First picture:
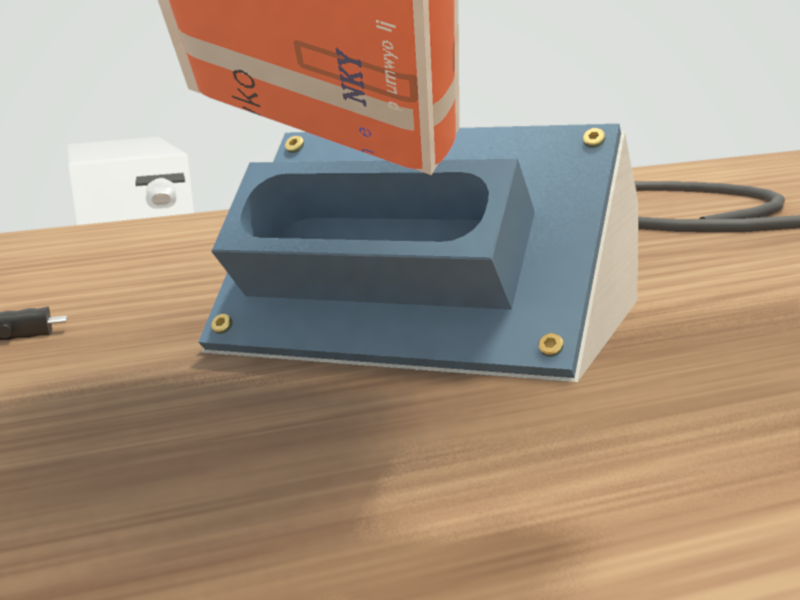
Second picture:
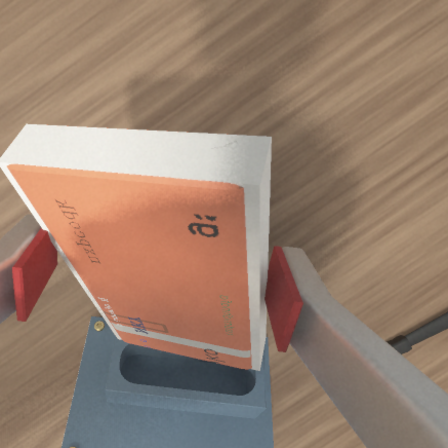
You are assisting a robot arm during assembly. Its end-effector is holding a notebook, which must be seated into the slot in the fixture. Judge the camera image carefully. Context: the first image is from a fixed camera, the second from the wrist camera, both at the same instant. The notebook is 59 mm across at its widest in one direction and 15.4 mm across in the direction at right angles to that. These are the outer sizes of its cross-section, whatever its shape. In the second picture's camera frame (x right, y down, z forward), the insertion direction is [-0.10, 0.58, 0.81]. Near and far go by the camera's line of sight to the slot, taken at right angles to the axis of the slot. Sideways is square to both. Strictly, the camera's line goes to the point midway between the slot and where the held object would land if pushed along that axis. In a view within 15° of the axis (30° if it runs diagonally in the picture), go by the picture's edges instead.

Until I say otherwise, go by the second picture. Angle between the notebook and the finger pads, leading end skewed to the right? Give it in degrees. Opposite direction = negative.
15
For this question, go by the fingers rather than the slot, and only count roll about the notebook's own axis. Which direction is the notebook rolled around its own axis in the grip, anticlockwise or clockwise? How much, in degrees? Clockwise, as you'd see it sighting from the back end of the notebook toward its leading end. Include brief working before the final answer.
Across its leading end, its midline runs from x=122, y=324 to x=261, y=353
Square in the fingers, that would run from x=118, y=337 to x=262, y=338
So it's rolled about 12° clockwise
=> 12 degrees clockwise
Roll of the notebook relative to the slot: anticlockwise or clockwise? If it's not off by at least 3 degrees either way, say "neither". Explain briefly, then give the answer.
Across its leading end, its midline runs from x=122, y=324 to x=261, y=353
Matched to the slot, that would run from x=118, y=337 to x=262, y=338
So it's rolled about 12° clockwise
=> Clockwise
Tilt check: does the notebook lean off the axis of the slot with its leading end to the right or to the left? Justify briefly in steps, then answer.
Leading end at x=188, y=338
50 mm back along its center line: x=164, y=269
If it were straight, that would be at x=208, y=271
The difference has a component of 42.5 px to the left
At about 3.35 px/mm, that's 42.5 / 3.35 = 12.7 mm
Its back end leans asin(12.7 / 50) = 15° that way, so its leading end points to the right
=> Right
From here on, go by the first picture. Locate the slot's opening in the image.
x=359, y=205
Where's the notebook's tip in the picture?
x=322, y=108
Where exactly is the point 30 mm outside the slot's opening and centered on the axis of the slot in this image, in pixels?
x=311, y=117
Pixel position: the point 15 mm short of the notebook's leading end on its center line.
x=313, y=56
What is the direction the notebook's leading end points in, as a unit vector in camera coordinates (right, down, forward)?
[0.06, 0.51, 0.86]
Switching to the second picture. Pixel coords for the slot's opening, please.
x=188, y=367
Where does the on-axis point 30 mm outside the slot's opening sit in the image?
x=197, y=342
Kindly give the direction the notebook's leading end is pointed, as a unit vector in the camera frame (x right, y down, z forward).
[0.16, 0.59, 0.79]
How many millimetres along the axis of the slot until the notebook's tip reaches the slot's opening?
32.8 mm
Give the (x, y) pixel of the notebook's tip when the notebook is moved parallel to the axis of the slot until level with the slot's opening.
x=179, y=365
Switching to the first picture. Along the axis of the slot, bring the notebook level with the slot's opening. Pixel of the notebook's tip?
x=374, y=206
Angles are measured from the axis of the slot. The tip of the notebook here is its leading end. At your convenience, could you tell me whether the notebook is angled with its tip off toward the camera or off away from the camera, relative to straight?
Away
